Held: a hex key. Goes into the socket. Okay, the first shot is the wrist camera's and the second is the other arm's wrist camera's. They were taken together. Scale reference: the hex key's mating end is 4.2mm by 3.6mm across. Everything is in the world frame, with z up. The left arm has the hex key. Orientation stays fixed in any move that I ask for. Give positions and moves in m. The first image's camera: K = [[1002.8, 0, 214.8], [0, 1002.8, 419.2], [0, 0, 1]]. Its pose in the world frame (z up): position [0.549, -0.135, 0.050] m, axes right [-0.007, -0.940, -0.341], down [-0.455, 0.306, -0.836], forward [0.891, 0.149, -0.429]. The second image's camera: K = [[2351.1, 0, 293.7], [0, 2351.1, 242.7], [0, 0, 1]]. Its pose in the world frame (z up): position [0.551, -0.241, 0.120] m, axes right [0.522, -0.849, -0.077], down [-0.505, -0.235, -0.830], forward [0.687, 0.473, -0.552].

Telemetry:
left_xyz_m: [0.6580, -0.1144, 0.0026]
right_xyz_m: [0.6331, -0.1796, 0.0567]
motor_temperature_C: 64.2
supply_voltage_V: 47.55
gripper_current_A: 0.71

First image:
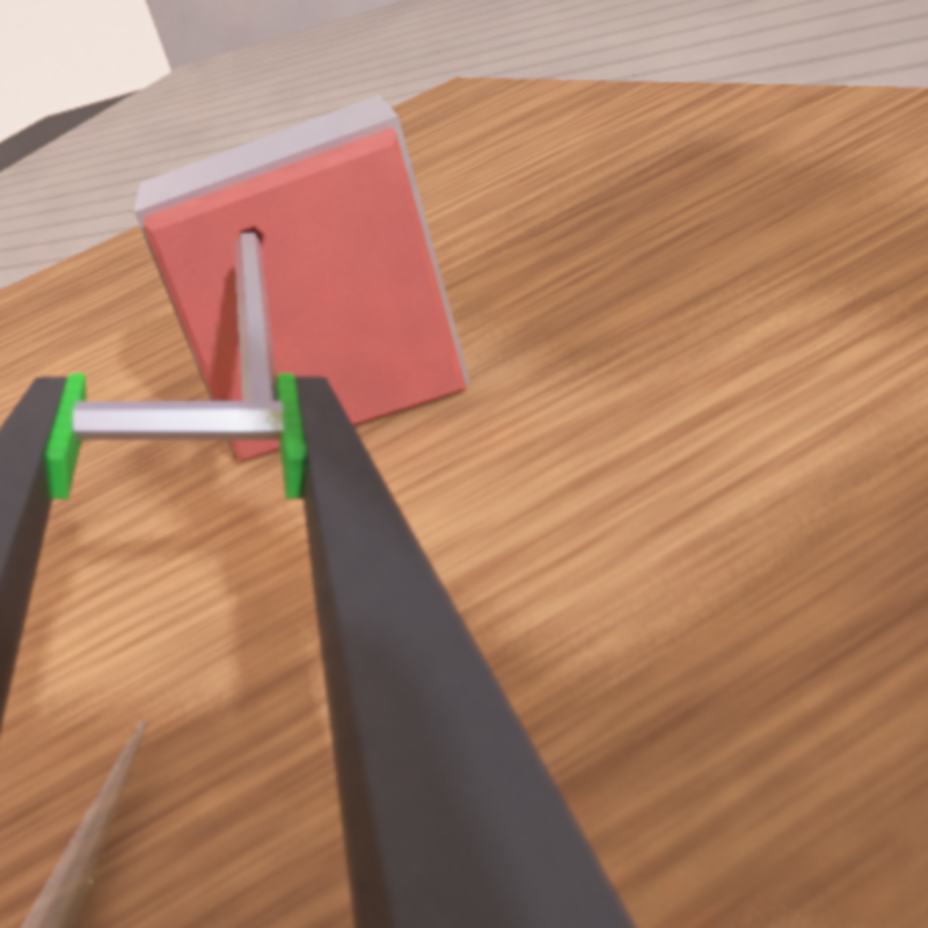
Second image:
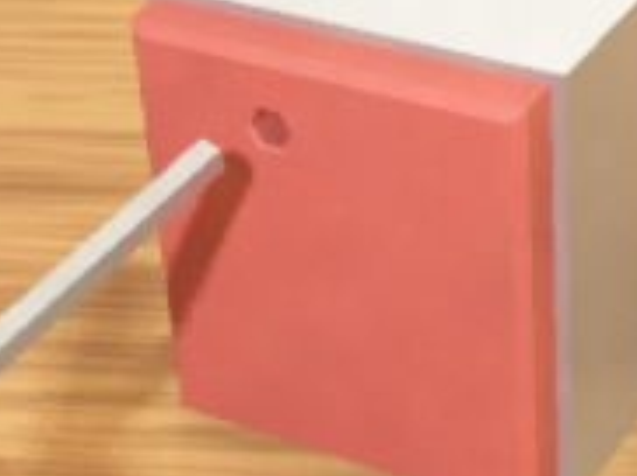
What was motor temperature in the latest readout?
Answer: 64.2 C
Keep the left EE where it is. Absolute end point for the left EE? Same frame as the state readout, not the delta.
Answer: [0.6580, -0.1144, 0.0026]
